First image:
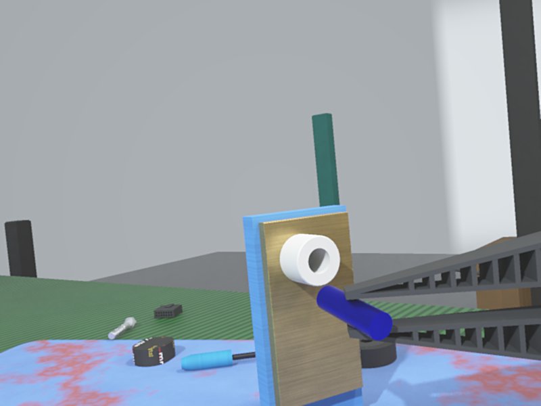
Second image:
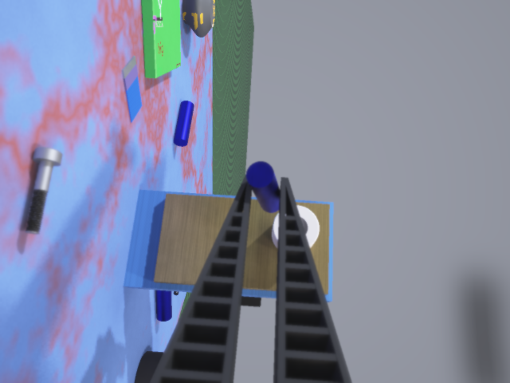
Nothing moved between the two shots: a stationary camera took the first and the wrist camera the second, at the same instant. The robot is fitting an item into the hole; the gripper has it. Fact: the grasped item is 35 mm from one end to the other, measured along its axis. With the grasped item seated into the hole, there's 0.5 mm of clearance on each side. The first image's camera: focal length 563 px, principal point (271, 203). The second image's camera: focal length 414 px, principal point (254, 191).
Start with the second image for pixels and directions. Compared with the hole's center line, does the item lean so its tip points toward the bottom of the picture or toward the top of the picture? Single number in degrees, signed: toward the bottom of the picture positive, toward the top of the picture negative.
+1

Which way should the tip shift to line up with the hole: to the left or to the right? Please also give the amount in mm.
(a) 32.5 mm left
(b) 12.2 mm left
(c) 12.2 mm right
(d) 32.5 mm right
c

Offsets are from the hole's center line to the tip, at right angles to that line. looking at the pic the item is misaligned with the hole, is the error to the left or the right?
to the left

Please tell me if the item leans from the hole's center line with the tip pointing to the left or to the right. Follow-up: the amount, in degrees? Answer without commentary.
right, 9 degrees

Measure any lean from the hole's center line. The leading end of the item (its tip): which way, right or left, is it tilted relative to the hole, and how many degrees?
Right, 9°

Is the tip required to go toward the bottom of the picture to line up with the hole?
yes

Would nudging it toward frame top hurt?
Yes
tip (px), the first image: (327, 297)
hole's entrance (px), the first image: (319, 260)
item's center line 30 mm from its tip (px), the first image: (372, 322)
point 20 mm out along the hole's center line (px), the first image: (345, 265)
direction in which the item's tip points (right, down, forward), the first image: [-0.47, -0.15, 0.87]
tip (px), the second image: (271, 201)
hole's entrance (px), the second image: (296, 227)
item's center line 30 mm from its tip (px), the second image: (261, 178)
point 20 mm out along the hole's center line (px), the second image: (300, 216)
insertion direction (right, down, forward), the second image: [0.00, 0.31, 0.95]
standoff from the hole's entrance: 15.6 mm
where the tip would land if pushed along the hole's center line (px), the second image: (270, 210)
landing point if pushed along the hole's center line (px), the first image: (307, 292)
